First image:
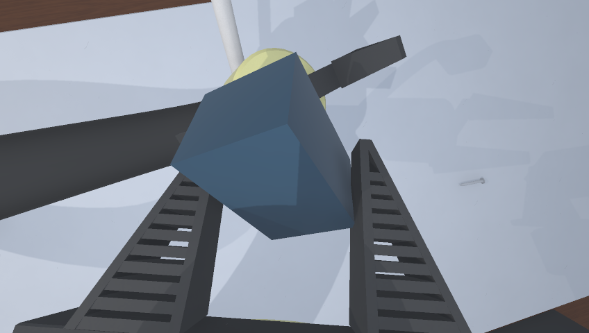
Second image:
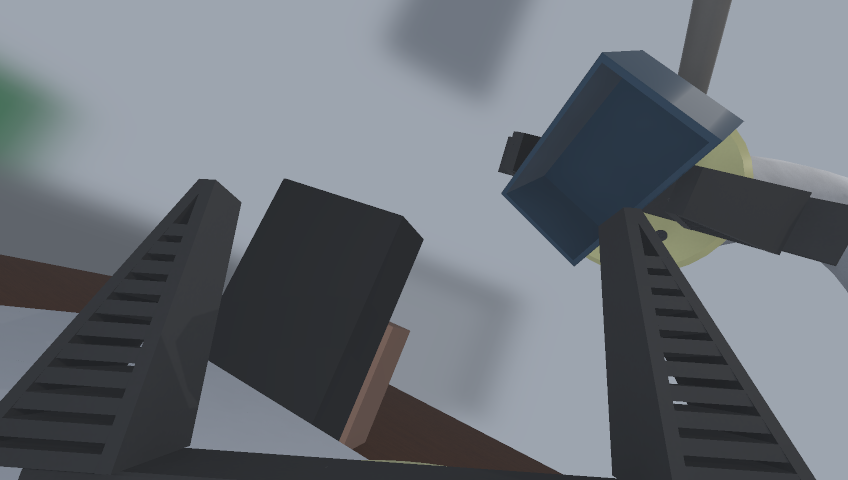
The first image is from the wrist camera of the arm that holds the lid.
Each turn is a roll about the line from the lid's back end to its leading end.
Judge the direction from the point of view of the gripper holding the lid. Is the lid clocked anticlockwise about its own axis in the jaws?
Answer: Yes

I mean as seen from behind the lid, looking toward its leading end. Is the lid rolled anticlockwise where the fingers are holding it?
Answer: Yes

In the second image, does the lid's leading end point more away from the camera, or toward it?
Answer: Toward
